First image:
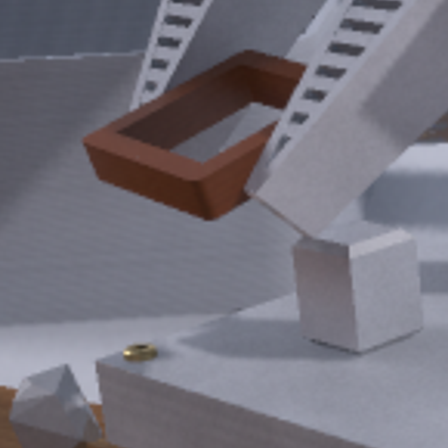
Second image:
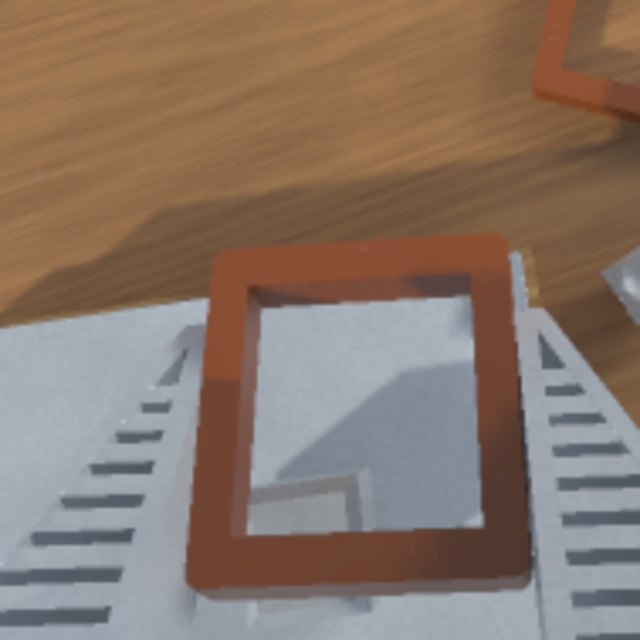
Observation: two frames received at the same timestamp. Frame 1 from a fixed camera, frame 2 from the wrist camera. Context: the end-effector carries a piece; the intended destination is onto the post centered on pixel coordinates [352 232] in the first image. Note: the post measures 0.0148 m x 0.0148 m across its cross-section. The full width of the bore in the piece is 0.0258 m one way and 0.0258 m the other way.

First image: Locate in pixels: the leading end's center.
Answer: (237, 150)

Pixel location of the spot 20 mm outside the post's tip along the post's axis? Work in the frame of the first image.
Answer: (340, 115)

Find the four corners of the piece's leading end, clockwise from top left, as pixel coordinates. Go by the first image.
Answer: (94, 179), (259, 86), (381, 121), (211, 224)

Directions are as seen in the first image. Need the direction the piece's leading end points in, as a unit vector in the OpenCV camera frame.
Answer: [0.20, 0.82, 0.54]

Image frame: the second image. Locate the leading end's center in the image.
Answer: (366, 417)

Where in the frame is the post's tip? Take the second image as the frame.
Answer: (301, 552)

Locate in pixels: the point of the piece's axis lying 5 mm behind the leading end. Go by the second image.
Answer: (359, 403)

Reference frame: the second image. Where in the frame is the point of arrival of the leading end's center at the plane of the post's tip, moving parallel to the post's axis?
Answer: (378, 415)

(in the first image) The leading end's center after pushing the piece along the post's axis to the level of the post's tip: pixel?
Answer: (248, 242)

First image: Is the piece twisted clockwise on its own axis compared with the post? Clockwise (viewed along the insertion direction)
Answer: yes

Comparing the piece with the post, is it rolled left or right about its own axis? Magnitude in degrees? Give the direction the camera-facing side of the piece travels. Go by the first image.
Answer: left, 5.3°

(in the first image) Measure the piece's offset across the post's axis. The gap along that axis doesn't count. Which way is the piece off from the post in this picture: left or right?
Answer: left

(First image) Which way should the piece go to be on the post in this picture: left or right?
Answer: right

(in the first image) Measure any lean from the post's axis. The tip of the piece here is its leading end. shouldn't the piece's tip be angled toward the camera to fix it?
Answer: yes

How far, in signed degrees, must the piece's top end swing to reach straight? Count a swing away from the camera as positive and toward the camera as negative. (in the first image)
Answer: +11.6°

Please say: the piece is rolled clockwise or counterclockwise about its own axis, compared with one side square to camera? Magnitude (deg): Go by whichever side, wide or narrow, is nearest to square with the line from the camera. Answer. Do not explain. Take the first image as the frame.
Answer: counterclockwise, 27.3°

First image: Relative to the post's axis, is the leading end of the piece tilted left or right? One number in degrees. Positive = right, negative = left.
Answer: 11.8

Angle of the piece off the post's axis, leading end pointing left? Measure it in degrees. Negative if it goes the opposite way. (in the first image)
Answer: -11.8

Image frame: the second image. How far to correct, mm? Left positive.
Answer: 9 mm
